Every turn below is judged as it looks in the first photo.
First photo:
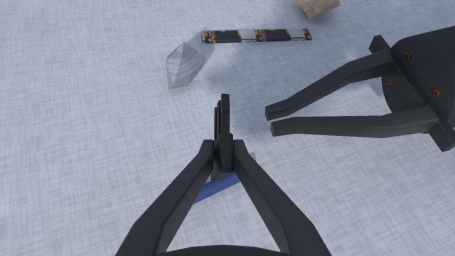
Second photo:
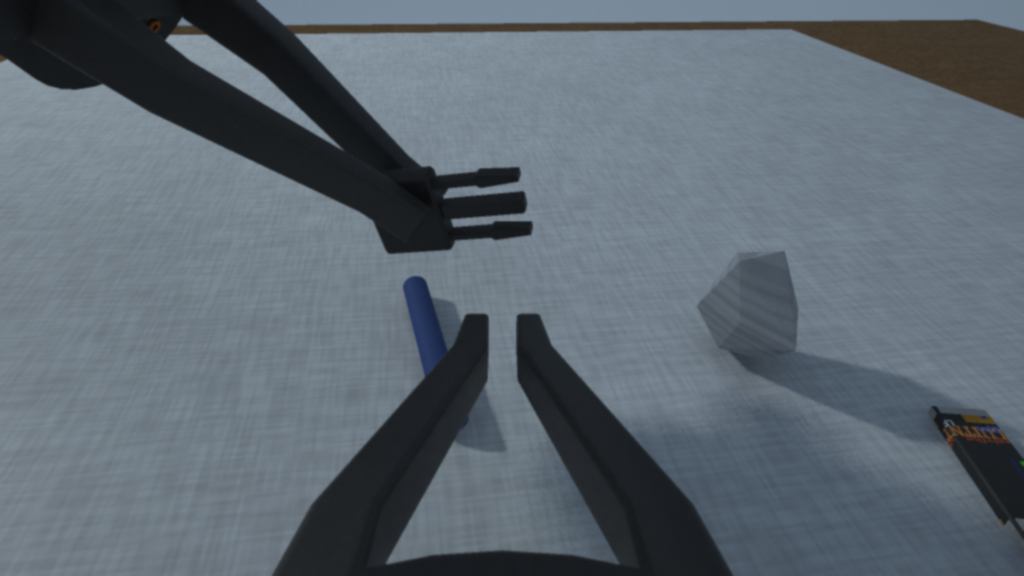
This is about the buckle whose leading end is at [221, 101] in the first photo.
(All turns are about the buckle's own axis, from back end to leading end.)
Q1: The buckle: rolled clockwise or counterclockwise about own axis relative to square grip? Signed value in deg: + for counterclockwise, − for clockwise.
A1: -14
